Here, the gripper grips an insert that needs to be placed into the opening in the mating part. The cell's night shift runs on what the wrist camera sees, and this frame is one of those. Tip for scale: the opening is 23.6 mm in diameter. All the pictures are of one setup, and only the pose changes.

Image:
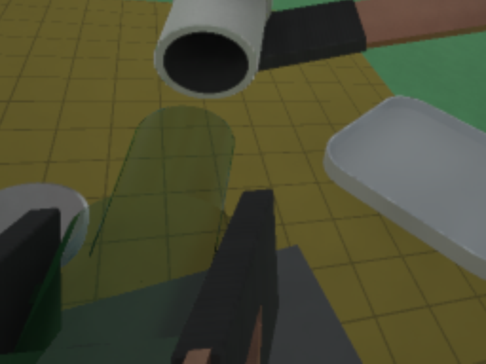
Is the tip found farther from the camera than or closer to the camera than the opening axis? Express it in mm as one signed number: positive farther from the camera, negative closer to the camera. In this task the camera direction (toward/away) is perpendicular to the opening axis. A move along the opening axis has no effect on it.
0.0
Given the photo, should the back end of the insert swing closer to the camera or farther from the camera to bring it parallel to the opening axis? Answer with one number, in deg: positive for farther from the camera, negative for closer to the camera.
0
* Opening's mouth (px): (206, 63)

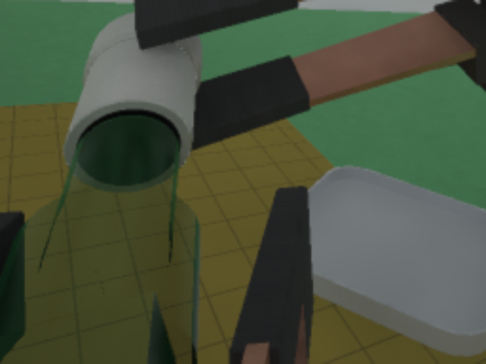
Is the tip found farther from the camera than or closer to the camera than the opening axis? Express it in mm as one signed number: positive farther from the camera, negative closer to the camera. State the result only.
0.1
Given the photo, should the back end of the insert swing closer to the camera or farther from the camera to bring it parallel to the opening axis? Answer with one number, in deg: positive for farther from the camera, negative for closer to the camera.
0
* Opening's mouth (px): (129, 148)
